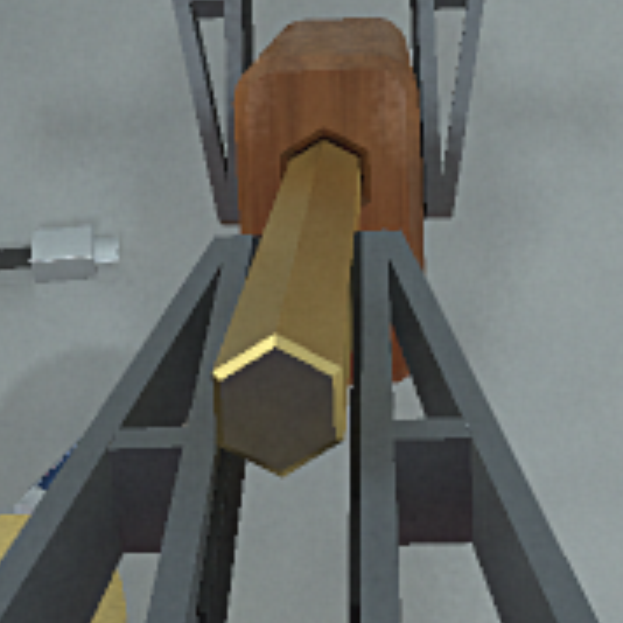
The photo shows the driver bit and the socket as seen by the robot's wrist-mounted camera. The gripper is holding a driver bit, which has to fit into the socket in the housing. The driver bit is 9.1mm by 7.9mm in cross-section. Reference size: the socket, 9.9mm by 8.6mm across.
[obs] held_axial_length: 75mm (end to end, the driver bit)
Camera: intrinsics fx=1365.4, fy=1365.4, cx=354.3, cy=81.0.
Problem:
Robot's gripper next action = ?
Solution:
It's lined up and straight, so slide it straight in.
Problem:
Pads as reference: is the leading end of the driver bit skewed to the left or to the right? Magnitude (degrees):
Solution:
0°
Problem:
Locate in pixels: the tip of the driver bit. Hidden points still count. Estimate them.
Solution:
(325, 178)
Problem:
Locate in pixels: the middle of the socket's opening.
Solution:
(325, 177)
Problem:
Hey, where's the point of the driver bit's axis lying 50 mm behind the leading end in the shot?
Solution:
(301, 297)
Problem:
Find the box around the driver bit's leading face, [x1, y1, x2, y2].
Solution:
[295, 146, 355, 209]
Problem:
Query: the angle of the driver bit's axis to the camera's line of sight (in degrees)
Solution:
11°
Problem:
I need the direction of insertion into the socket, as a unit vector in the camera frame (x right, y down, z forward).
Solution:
[0.02, -0.12, 0.99]
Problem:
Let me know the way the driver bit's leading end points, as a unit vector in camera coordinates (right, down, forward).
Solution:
[0.02, -0.12, 0.99]
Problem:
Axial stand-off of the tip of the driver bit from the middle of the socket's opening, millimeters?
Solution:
Hard to tell from nearly end-on: roughly 0 to 6 mm. A side view would settle it.
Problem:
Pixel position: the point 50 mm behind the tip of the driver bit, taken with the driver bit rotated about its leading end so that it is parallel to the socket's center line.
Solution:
(301, 297)
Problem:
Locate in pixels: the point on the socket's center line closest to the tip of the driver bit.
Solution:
(325, 178)
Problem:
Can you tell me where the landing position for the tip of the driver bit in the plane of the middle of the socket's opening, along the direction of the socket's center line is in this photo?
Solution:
(325, 177)
